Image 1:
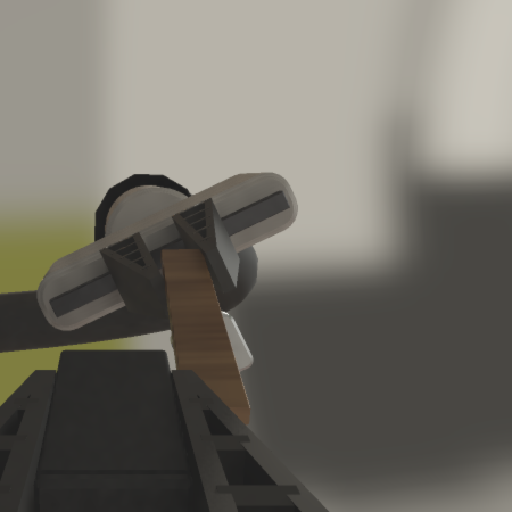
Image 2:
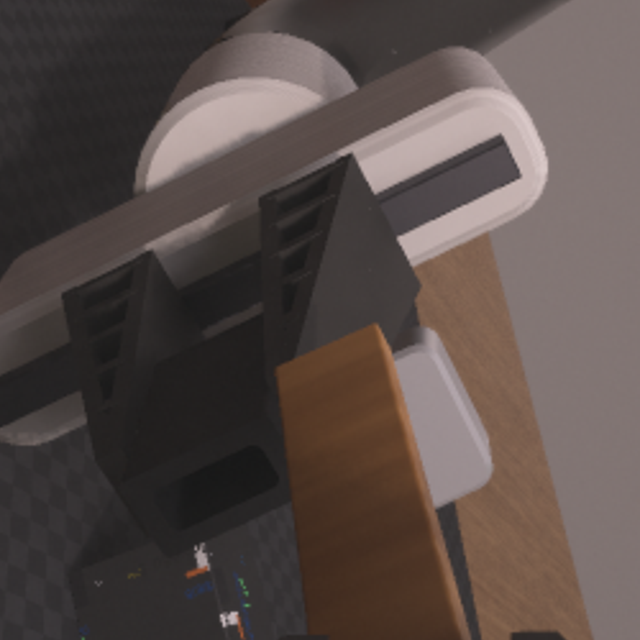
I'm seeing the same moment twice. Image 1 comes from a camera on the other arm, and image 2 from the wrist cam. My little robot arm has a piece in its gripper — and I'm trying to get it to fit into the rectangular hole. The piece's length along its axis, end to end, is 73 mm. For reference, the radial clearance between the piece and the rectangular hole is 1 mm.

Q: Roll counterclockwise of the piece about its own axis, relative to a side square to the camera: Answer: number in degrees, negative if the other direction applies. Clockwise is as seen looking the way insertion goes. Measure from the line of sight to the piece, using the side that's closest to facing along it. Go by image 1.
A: 12

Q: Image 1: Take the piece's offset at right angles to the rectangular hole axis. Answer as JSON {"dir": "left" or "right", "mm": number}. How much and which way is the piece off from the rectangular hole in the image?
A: {"dir": "right", "mm": 21.1}

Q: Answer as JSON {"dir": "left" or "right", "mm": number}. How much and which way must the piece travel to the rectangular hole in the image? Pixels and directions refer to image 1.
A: {"dir": "left", "mm": 21.1}

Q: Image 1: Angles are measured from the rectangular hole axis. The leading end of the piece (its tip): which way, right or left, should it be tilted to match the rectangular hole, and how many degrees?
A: Right, 3°

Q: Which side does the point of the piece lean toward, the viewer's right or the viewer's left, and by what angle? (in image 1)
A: The viewer's left, 3°

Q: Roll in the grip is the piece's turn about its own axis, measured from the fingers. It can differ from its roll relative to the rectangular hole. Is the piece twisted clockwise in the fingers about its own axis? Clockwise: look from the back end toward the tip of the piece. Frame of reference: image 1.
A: No

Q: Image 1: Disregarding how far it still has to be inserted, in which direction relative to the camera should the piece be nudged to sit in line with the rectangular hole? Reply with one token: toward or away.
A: toward

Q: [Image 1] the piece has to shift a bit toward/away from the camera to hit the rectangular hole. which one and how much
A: toward, 14.4 mm

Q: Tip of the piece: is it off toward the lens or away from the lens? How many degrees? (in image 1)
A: Away from the lens, 11°

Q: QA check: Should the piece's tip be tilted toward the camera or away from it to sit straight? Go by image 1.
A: The tip should be tilted 11° toward the camera.

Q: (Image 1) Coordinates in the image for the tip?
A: (217, 416)

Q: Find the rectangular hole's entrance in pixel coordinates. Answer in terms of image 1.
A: (113, 378)

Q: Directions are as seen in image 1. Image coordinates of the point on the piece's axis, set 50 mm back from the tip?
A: (189, 292)

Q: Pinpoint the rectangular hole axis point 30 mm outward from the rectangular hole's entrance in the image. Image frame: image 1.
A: (113, 318)

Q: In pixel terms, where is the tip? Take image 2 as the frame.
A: (333, 359)

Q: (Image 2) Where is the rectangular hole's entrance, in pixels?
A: (216, 488)

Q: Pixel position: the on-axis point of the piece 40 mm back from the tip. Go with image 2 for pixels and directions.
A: (378, 587)

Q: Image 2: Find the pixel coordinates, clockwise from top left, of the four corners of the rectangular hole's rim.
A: (148, 493), (257, 441), (283, 483), (175, 534)

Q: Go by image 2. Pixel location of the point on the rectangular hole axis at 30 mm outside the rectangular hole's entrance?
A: (194, 631)

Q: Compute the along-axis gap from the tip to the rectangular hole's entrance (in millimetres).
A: 1.7 mm

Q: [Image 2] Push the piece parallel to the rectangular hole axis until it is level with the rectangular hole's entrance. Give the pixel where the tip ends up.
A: (333, 354)

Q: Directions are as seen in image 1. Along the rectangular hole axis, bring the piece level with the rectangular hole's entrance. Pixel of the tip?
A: (218, 421)

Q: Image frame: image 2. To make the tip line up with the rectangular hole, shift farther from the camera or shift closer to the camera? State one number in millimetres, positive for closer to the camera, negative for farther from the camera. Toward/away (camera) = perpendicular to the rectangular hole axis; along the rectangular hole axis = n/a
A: -21.1

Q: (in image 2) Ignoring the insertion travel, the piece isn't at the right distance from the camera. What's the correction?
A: Move it farther from the camera.

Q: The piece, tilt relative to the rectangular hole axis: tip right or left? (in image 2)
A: Left

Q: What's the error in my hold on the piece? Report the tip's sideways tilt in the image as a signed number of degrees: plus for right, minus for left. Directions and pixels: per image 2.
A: -7°
